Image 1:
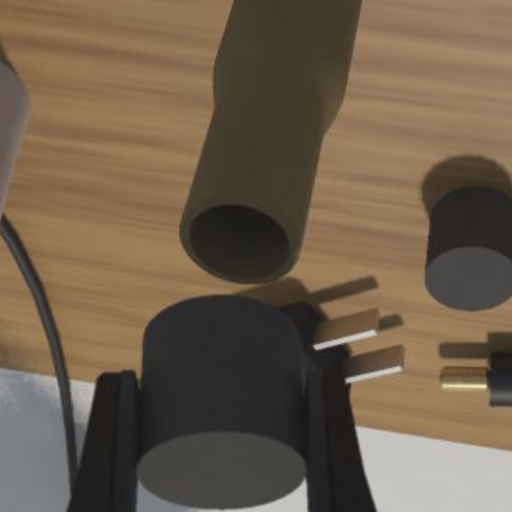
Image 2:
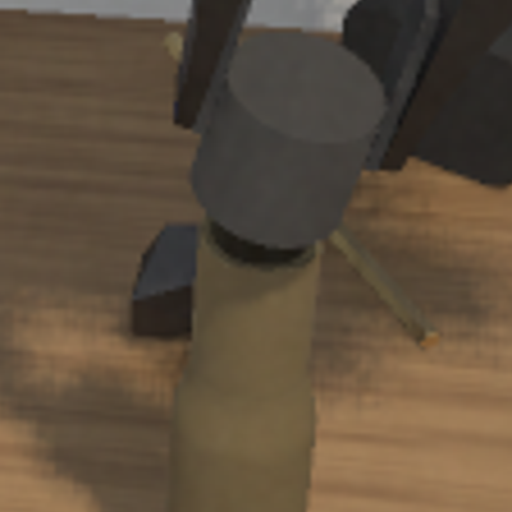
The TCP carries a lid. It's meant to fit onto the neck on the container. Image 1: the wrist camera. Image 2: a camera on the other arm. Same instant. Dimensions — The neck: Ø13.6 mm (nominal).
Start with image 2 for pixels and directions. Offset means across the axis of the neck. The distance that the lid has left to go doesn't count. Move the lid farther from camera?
Yes
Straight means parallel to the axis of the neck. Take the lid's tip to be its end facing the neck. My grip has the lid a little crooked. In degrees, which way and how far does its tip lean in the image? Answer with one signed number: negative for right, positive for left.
11°
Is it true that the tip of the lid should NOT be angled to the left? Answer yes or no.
yes
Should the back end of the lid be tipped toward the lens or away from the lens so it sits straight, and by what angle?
Away from the lens, 3°
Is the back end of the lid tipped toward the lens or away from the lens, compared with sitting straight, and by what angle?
Toward the lens, 3°
